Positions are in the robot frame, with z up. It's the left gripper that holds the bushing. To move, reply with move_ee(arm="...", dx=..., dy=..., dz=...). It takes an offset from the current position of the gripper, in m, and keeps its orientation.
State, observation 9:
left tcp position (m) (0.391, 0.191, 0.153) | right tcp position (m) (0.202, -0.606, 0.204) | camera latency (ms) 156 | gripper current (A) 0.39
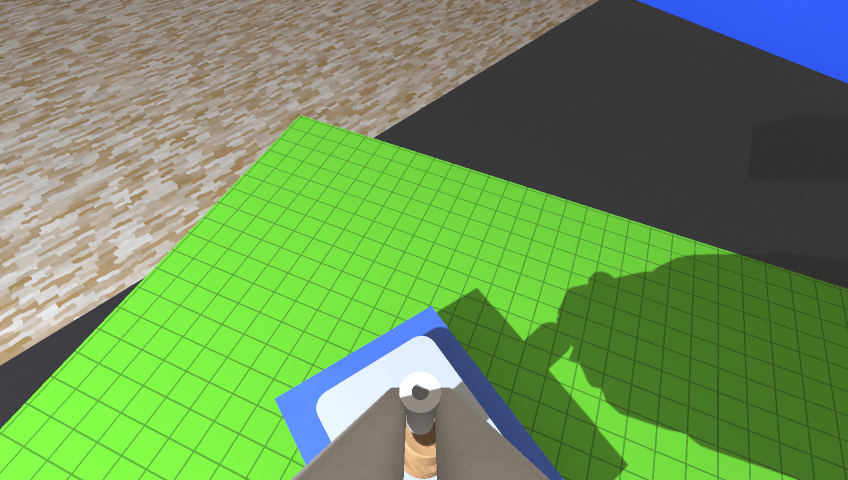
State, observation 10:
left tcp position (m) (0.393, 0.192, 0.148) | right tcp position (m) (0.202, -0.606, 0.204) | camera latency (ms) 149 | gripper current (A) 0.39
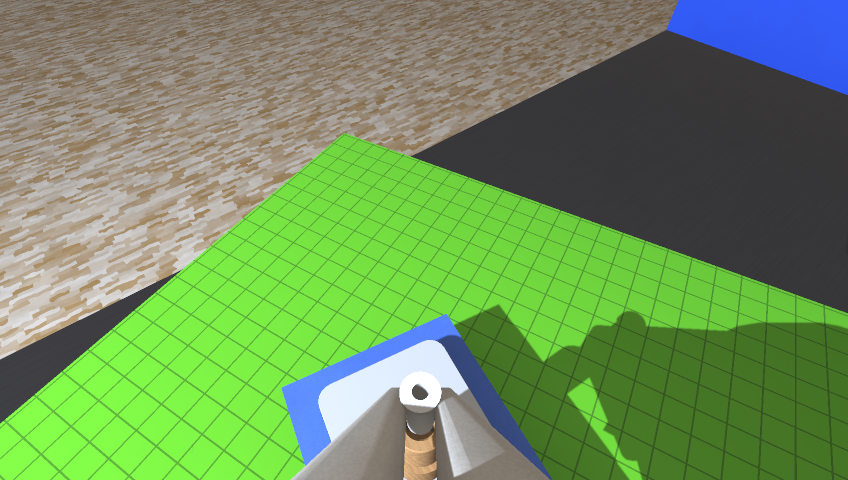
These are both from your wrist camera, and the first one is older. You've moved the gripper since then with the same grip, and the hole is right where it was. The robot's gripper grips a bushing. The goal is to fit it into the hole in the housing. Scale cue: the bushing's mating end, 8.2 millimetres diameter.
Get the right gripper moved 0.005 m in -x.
move_ee(arm="right", dx=-0.005, dy=0.000, dz=0.000)
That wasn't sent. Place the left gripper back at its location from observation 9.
move_ee(arm="left", dx=-0.002, dy=-0.001, dz=0.005)
